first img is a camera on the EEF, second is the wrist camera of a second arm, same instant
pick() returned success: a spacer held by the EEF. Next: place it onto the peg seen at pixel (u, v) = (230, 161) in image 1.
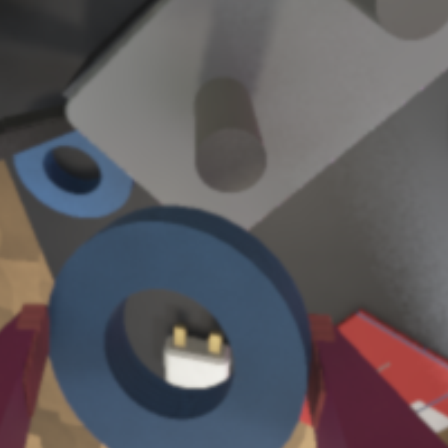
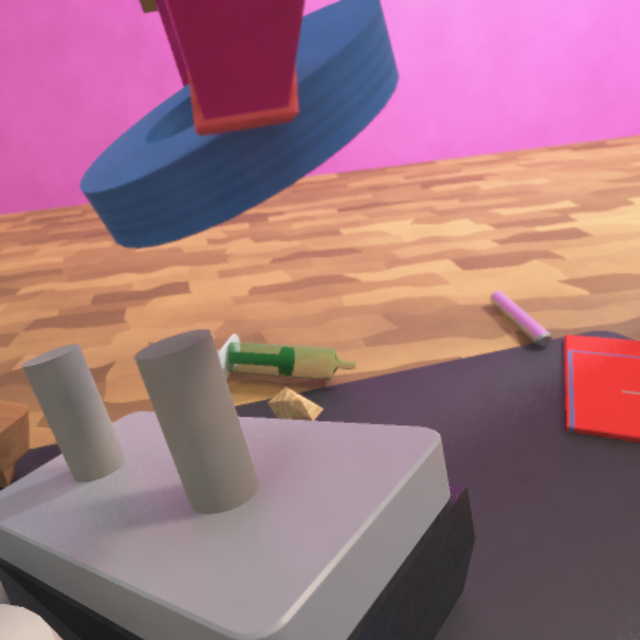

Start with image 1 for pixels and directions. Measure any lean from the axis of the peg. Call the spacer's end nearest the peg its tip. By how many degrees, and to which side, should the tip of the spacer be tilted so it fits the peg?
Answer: 16° to the left
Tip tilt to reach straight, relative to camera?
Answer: 13° toward the camera.
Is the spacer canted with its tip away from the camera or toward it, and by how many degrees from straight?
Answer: Tip away from the camera, 13°
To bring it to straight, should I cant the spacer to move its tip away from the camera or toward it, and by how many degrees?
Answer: Tip toward the camera, 13°
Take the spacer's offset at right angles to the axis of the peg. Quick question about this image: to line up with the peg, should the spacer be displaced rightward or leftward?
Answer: It should be displaced rightward.
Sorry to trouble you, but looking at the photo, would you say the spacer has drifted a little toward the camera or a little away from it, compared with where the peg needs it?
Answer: away
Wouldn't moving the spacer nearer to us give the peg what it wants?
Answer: Yes
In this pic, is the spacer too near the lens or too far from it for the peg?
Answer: Too far
